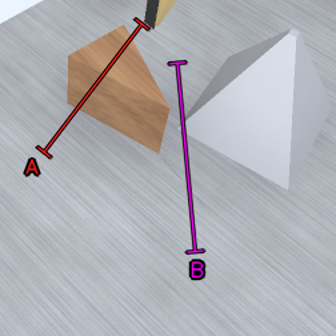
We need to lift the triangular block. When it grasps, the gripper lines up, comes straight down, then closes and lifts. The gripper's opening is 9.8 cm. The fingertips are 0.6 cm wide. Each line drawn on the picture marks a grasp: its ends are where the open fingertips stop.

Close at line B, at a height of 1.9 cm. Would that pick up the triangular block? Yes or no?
No
